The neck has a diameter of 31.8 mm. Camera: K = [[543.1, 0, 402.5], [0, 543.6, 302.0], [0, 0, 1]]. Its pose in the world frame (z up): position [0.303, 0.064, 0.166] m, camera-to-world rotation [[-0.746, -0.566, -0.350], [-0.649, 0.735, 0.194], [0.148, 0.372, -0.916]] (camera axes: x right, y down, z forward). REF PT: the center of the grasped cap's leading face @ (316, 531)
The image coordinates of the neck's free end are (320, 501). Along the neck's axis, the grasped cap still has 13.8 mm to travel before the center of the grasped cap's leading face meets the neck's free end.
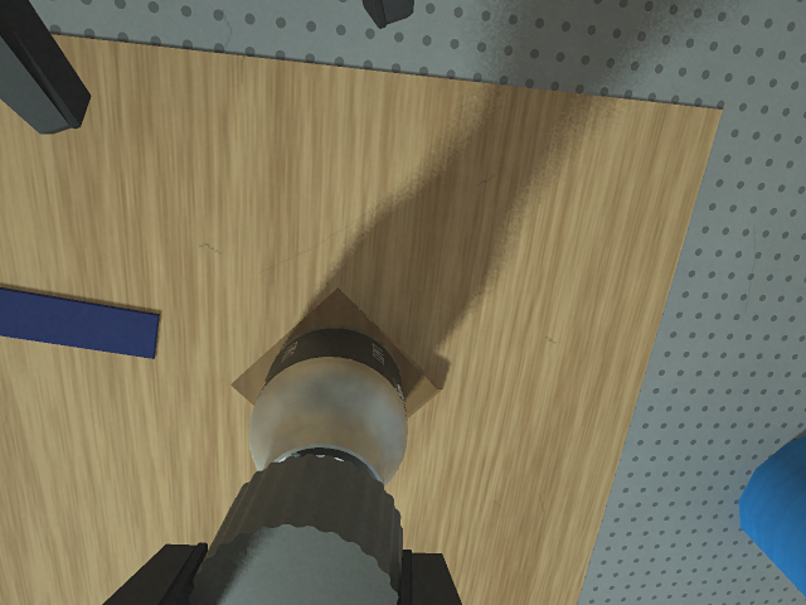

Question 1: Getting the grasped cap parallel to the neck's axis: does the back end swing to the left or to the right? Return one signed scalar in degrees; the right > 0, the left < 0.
5
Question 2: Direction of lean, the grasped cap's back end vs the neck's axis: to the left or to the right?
Left
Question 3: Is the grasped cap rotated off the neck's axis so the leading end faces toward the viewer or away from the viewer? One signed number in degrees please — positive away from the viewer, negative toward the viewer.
1
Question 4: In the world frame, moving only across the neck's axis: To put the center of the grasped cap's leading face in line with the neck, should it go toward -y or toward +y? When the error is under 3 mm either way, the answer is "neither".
neither
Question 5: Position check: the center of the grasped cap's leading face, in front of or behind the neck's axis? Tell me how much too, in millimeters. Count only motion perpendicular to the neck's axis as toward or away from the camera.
2.5 mm in front
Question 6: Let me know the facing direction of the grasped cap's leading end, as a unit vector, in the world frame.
[-0.20, -0.01, -0.98]
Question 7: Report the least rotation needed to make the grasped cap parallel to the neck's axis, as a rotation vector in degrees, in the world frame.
[2, -4, 0]
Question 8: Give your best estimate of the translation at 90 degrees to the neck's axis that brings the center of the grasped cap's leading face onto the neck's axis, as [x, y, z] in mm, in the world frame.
[-1.4, 2.0, 0.2]
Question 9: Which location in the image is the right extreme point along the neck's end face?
(381, 507)
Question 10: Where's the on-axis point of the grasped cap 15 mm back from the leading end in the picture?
(303, 582)
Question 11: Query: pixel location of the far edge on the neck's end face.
(314, 552)
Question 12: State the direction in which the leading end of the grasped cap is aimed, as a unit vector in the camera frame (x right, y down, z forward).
[0.01, -0.26, 0.97]
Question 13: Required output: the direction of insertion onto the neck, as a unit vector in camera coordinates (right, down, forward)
[-0.06, -0.28, 0.96]
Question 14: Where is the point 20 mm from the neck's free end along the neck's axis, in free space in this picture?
(313, 561)
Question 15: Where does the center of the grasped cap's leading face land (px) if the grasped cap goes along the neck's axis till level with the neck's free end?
(321, 493)
